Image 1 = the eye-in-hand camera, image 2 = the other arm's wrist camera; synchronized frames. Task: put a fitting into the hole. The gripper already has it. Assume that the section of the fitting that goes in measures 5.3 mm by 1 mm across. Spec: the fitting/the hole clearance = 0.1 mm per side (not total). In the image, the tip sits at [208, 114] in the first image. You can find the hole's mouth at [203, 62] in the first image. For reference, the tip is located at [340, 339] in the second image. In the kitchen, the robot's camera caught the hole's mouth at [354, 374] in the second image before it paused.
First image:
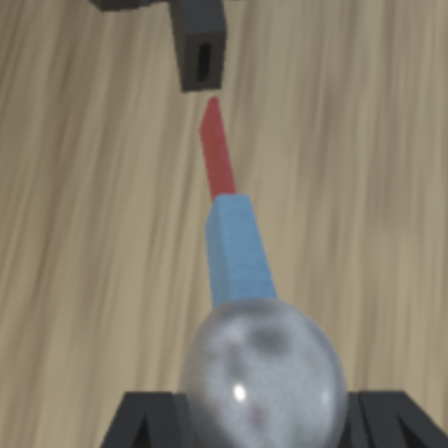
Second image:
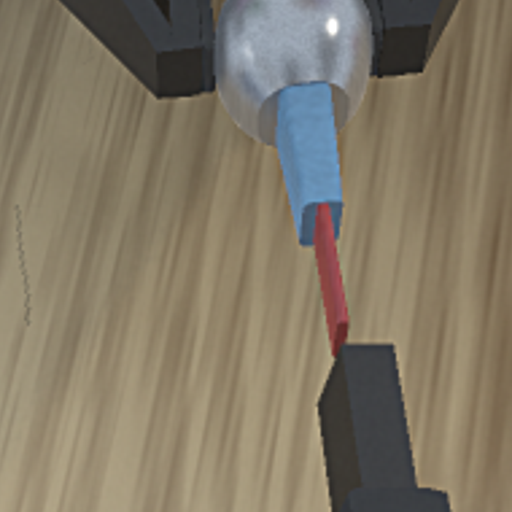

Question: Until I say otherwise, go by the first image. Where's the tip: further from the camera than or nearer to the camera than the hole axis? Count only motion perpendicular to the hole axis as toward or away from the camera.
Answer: further

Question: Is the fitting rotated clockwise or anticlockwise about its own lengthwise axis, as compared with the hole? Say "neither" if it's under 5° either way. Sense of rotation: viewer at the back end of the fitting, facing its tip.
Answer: clockwise
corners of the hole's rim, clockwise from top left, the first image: [199, 43], [212, 42], [208, 81], [196, 82]
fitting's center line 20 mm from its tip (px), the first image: [240, 286]
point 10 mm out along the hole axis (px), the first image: [216, 143]
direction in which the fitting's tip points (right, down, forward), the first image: [-0.03, -0.87, 0.49]
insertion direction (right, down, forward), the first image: [-0.02, -0.87, 0.49]
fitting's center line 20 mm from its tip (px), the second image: [308, 149]
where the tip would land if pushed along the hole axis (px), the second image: [347, 389]
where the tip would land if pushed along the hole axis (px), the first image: [202, 76]
